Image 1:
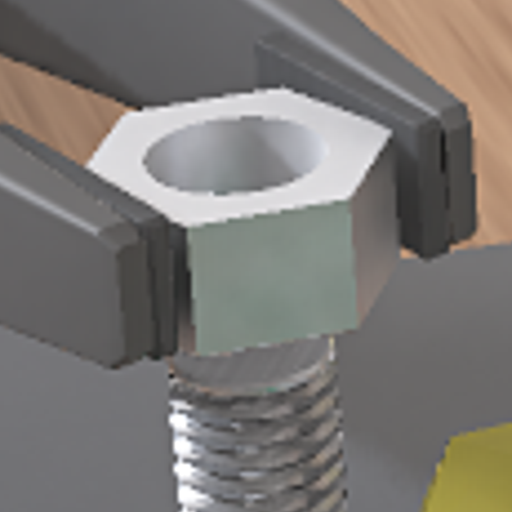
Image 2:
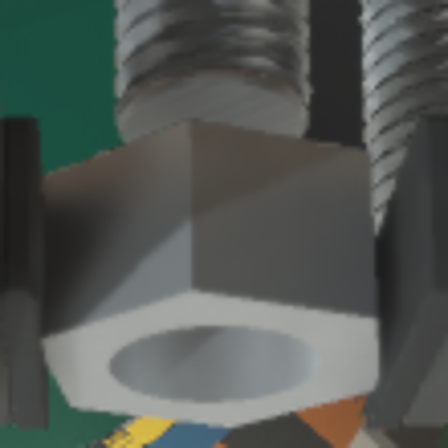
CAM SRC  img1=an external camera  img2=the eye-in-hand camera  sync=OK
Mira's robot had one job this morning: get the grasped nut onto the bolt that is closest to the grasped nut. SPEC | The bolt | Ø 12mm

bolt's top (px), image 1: (251, 348)
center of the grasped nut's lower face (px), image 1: (245, 287)
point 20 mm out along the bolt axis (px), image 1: (230, 89)
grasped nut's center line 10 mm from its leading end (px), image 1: (235, 157)
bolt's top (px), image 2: (213, 129)
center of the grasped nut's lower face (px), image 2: (211, 206)
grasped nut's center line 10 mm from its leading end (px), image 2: (213, 363)
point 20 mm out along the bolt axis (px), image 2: (217, 444)
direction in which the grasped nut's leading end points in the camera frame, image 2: [0.00, -0.98, 0.19]
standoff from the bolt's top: 4.9 mm
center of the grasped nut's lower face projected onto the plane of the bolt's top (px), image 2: (210, 131)
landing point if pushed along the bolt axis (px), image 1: (250, 349)
